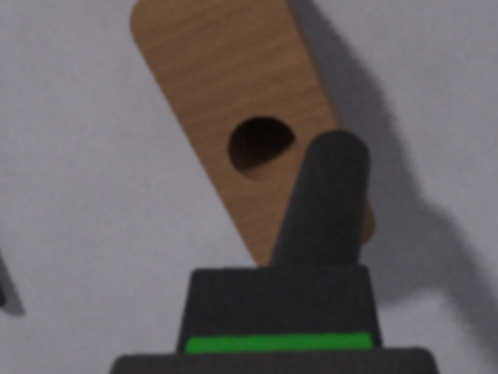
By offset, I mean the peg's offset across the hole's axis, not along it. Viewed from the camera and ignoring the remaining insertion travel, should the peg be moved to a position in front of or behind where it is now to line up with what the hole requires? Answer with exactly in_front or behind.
in_front

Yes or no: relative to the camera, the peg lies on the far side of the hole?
Yes

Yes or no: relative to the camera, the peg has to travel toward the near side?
Yes

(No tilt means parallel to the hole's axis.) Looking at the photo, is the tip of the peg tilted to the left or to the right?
To the right.

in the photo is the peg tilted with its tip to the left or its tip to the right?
right

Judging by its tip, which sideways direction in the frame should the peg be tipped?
Left

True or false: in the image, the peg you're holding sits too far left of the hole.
False

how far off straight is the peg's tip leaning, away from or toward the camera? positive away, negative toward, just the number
+3°

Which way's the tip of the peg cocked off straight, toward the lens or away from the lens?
Away
